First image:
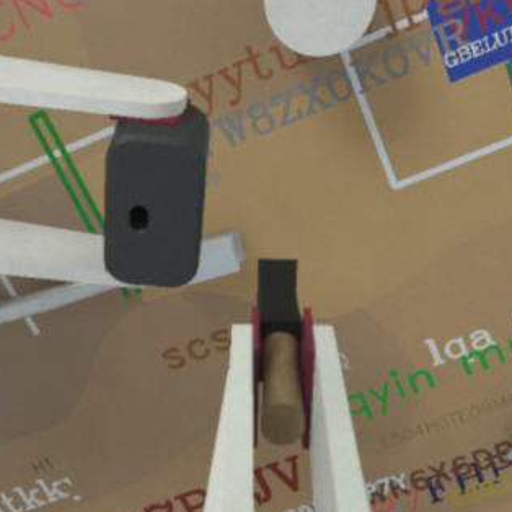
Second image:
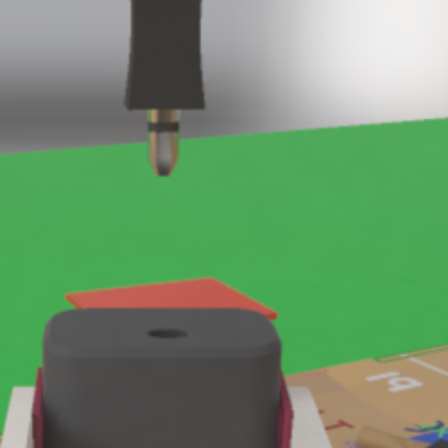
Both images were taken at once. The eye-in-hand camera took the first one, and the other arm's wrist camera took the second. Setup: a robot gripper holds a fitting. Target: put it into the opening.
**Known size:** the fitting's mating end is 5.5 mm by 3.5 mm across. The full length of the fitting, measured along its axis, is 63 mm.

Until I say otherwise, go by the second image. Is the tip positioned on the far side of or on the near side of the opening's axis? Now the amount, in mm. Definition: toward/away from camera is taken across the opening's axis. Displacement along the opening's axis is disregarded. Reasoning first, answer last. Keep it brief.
The second image: tip at (162, 175), opening at (168, 333)
The first image: tip at (275, 264), opening at (138, 218)
Let g be the gap along the axis, d the offset away from the second image's camera, and s the offset to the right in the second image
s ≈ -1.4 mm
In the second image it looks 27.5 mm out along the axis: 0.95 g + 0.31 d = 27.5
In the first image it looks 31.1 mm across the axis (right is positive): 0.99 d + 0.13 s = 31.1
Solving: g = 18.6 mm, d = 31.6 mm
Answer: Far side, 31.6 mm
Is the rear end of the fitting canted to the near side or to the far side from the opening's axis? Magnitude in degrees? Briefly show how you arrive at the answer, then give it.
If it were straight, the fitting would be seen about 80° from end-on
It's seen about 79° from end-on
Its rear end leans 80 - 79 = 1° to the near side, so its tip points to the far side
Answer: Near side, 1°
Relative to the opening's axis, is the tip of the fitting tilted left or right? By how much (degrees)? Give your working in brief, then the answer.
Tip at (162, 175)
20 mm back along its center line: (164, 55)
If it were straight, that would be at (164, 55)
The difference has a component of 0.0 px right
At about 5.93 px/mm, that's 0.0 / 5.93 = 0.0 mm
Its rear end leans asin(0.0 / 20) = 0° that way
Answer: 0°
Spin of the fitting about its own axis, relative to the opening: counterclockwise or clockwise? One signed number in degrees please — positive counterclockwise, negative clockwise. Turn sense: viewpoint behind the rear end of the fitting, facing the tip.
4
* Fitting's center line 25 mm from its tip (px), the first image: (278, 317)
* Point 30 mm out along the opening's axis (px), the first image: (125, 274)
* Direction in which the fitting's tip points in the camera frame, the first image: [0.02, -0.50, 0.86]
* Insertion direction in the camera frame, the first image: [0.01, -0.50, 0.86]
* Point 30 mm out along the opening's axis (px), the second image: (172, 136)
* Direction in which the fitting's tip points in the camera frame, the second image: [0.00, 0.92, 0.39]
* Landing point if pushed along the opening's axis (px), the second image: (161, 278)
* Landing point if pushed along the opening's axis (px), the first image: (274, 230)
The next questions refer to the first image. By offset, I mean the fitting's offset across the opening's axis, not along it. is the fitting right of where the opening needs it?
yes
